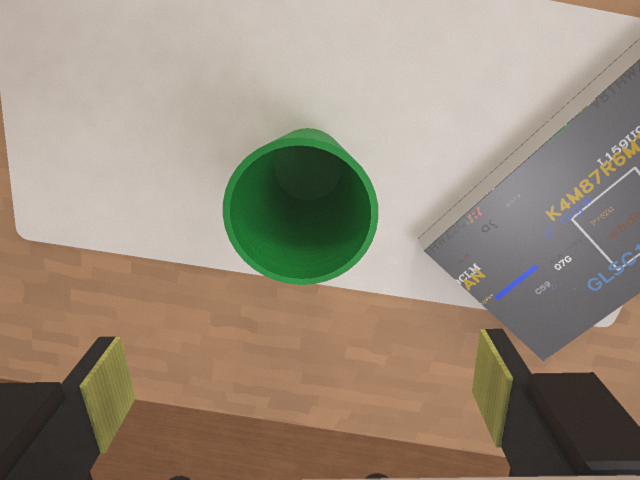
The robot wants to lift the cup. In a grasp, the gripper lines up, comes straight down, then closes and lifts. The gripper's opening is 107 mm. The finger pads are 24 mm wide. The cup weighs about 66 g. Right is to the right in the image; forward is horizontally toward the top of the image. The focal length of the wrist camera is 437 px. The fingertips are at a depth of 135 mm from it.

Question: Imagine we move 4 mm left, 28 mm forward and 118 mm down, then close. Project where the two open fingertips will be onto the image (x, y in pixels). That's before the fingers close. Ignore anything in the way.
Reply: [203, 180] and [404, 174]

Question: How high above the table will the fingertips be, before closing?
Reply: 68 mm

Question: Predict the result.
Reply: It's held firmly, and lifts cleanly.
